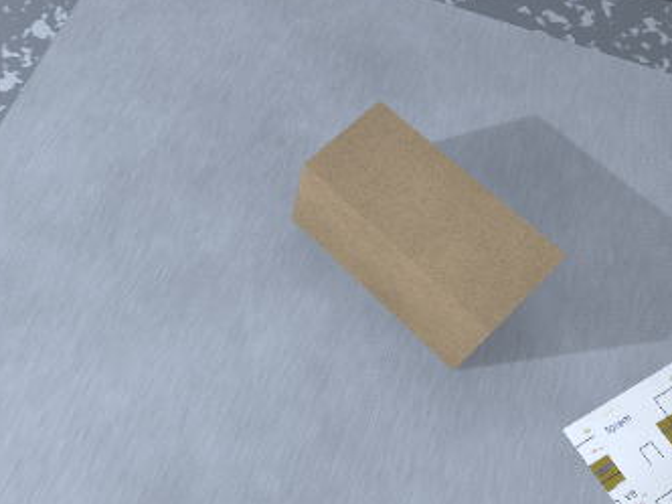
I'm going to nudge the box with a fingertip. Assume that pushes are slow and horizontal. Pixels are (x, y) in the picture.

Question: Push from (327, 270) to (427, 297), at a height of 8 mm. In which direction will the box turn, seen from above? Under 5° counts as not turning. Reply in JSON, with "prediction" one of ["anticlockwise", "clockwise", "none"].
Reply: {"prediction": "anticlockwise"}
